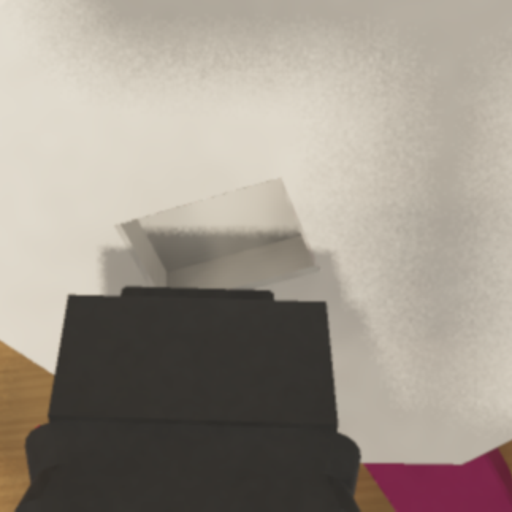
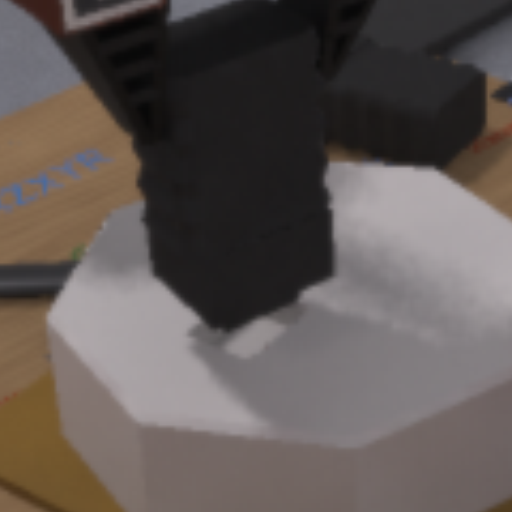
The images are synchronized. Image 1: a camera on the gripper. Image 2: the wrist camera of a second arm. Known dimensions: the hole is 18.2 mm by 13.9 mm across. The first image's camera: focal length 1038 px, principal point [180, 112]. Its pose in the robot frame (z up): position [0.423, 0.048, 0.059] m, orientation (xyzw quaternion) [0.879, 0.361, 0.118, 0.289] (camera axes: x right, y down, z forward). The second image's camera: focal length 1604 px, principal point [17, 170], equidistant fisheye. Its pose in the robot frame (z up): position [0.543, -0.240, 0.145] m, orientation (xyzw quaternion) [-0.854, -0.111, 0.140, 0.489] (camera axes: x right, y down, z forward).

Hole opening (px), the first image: [219, 248]
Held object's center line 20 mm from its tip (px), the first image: [191, 489]

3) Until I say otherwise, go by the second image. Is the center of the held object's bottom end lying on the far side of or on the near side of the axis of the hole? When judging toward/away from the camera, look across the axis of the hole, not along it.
Near side
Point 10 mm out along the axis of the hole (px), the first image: [222, 315]
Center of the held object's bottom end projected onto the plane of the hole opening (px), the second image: [248, 336]

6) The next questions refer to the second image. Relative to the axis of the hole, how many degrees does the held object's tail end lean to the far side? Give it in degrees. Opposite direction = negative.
-2

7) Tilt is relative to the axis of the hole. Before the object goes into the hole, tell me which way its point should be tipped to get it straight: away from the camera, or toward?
Toward
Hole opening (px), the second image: [248, 321]
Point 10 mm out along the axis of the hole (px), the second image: [245, 275]

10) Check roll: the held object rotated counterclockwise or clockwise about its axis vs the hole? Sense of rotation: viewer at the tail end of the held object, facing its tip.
Clockwise

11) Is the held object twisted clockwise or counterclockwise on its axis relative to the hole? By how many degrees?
Clockwise, 21 degrees

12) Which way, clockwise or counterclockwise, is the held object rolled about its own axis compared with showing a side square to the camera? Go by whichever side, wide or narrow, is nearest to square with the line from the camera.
Counterclockwise
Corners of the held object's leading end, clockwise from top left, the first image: [125, 286], [270, 290], [264, 358], [129, 354]
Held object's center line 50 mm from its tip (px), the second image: [220, 54]
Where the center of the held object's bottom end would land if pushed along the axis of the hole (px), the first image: [196, 274]
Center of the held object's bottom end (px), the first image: [197, 323]

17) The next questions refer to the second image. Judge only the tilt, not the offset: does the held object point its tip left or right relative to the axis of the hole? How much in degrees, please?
Right, 1 degree
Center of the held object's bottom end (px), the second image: [246, 302]
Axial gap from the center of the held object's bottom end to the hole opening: 7 mm
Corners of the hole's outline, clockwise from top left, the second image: [187, 333], [247, 286], [307, 308], [248, 358]
